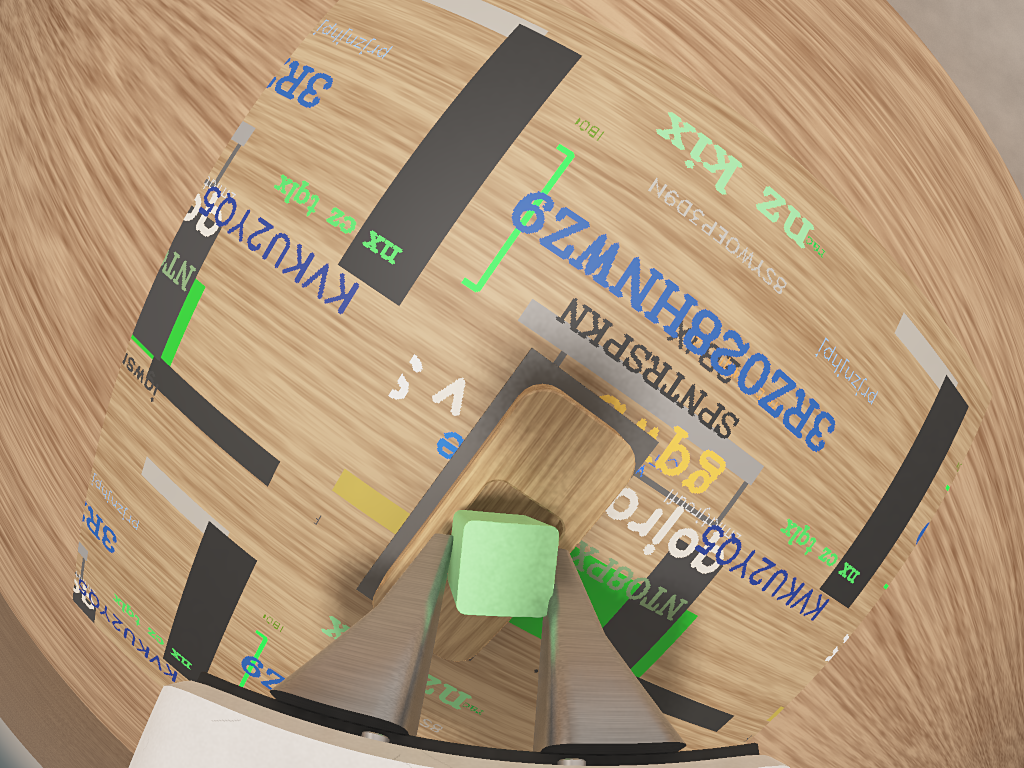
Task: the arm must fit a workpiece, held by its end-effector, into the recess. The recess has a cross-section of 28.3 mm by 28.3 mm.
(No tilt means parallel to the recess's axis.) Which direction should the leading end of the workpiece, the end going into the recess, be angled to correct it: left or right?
right
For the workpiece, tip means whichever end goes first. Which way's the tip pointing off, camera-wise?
Away from the camera.
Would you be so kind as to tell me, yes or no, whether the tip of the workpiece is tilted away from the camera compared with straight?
Yes
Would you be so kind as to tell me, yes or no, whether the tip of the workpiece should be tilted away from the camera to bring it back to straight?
No
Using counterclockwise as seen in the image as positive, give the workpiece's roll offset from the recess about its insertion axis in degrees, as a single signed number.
29
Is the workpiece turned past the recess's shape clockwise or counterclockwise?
counterclockwise
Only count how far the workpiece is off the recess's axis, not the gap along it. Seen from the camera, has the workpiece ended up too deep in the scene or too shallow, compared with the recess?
Too deep
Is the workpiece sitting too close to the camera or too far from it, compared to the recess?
Too far
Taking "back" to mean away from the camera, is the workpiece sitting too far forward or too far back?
too far back
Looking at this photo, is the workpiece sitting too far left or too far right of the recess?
It's sitting too far left.
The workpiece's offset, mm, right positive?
-4.2 mm
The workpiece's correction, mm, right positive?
4.2 mm
